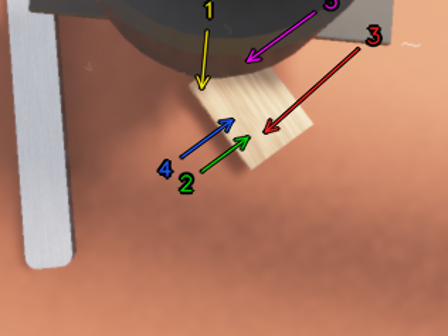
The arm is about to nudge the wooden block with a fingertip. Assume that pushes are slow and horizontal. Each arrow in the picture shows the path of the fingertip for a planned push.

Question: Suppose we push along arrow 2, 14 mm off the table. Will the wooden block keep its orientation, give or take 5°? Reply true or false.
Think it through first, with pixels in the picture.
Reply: The push goes from (201, 171) to (247, 137).
In the picture, it goes mostly right.
The center of mass is at (249, 105).
The push's line passes below the center of mass.
Pushing right, below the center of mass, turns it counterclockwise.
Answer: false
